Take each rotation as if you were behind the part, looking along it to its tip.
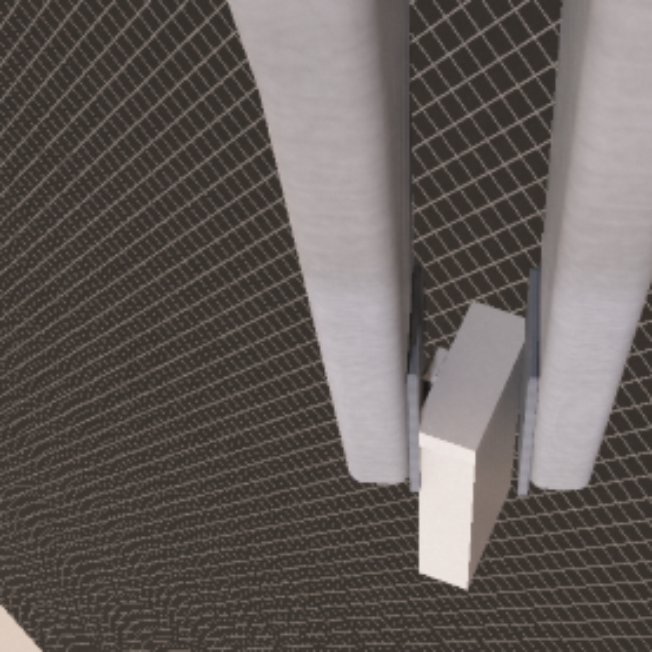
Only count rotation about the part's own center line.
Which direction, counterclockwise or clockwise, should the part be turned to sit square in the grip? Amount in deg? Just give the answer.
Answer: counterclockwise, 19°
